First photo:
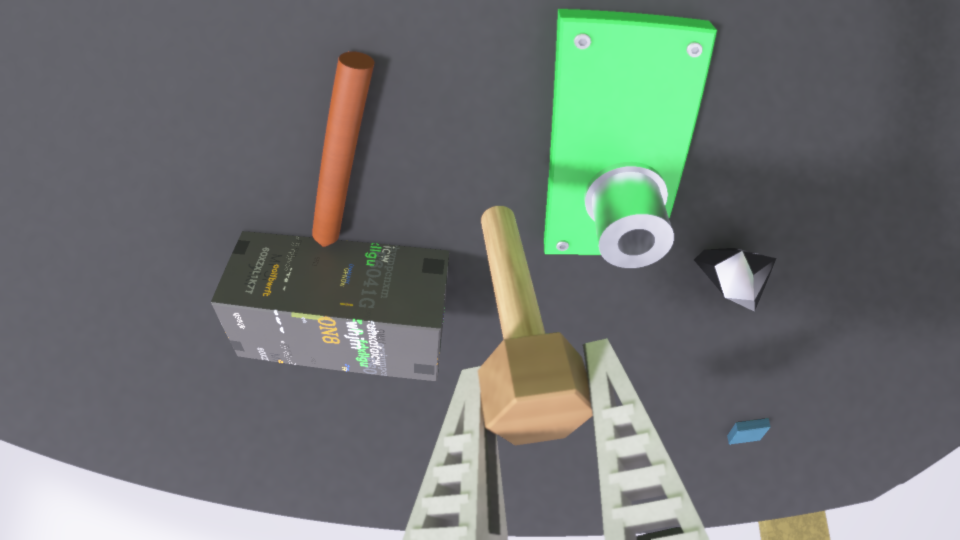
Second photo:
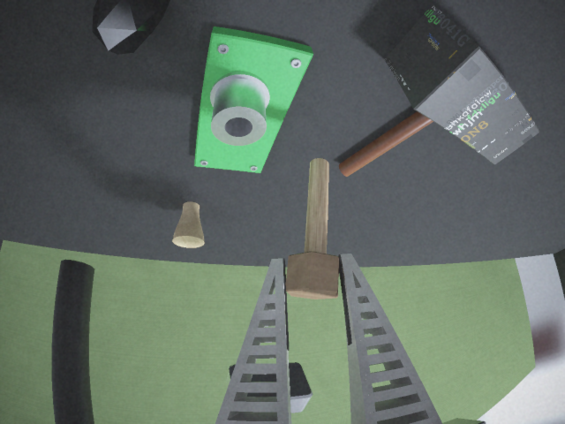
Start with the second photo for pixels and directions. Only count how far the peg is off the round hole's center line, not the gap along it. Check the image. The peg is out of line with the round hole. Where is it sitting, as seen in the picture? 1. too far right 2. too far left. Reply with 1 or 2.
1
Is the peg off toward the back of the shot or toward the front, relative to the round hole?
Toward the back
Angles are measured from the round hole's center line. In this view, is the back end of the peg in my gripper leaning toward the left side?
Yes
